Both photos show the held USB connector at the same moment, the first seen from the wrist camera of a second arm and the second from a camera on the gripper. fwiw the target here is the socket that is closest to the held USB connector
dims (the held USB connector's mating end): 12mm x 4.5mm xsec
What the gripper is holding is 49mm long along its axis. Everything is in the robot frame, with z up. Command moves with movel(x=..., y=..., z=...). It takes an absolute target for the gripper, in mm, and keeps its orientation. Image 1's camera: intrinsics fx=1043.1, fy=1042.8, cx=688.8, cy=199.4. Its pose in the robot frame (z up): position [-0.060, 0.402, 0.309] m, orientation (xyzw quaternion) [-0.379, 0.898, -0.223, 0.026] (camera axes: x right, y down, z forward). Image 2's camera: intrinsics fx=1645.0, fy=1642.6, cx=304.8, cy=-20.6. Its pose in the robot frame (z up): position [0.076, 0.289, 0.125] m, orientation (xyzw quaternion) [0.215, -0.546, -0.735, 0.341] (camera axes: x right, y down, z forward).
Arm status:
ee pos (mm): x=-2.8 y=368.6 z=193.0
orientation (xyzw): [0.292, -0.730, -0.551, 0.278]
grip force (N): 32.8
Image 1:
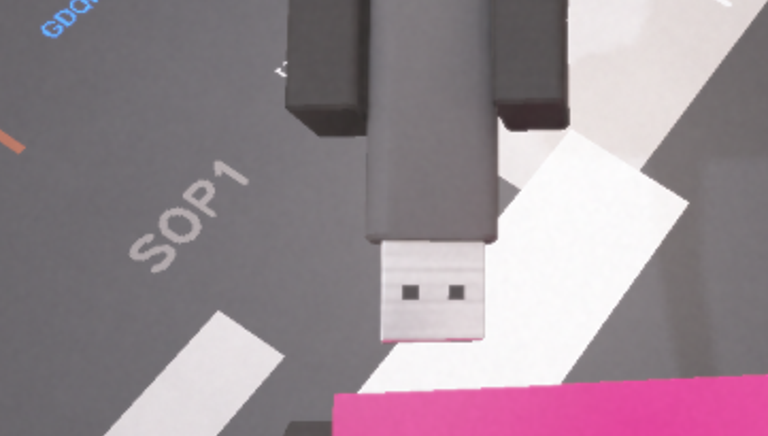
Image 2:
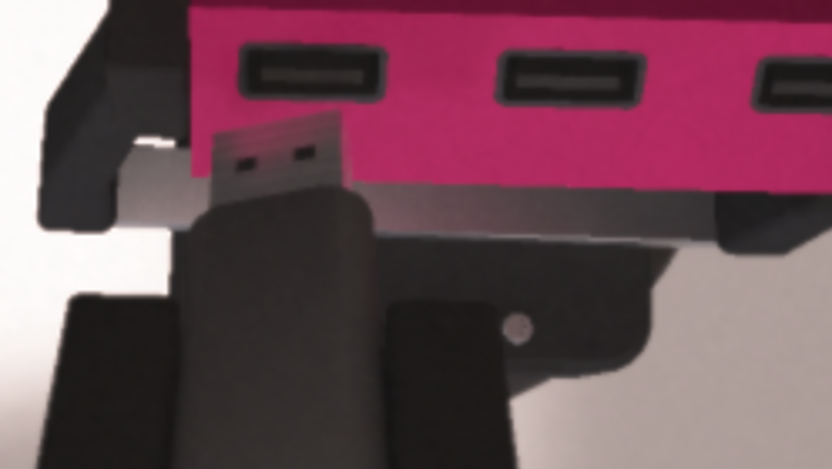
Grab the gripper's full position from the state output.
x=-2.8 y=368.6 z=193.0
